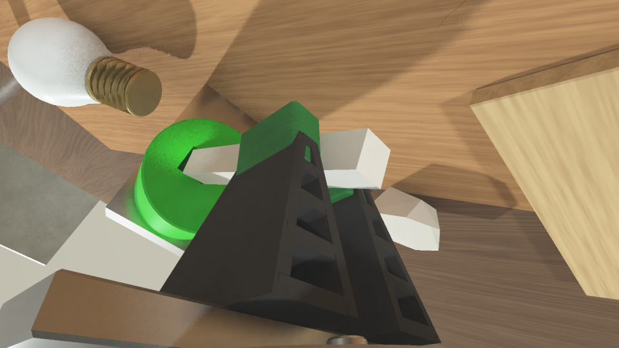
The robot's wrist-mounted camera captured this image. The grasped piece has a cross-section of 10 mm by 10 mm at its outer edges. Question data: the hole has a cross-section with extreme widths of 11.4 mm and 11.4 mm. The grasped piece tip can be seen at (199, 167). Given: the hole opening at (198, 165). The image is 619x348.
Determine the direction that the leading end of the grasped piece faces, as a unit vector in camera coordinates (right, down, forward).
[-0.71, 0.01, 0.70]

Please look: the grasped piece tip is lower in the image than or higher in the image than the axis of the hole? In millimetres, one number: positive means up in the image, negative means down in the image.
-1.6

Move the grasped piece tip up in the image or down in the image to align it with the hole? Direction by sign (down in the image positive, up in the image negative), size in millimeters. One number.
-1.6

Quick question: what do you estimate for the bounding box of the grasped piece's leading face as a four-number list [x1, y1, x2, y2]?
[182, 149, 214, 184]

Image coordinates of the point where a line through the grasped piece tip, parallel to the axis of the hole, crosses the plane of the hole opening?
(197, 168)

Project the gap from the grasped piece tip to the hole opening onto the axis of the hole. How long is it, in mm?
3.2 mm

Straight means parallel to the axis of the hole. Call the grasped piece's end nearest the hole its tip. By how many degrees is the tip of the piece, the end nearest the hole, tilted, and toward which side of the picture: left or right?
16° to the left

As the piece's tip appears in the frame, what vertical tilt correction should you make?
Tip tilted down

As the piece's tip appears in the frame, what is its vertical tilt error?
Tip tilted up

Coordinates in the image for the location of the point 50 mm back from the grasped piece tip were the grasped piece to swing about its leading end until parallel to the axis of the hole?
(241, 123)

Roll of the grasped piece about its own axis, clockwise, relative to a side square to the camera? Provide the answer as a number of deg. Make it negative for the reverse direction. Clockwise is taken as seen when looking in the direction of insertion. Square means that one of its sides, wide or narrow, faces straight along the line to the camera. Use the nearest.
+29

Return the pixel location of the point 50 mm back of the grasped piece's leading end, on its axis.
(282, 163)

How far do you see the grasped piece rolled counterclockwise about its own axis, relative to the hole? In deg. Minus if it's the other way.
+11

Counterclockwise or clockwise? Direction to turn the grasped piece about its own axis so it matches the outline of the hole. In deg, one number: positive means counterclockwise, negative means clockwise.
-11

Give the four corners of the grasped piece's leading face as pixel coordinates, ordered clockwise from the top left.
(193, 149), (214, 161), (204, 184), (182, 173)
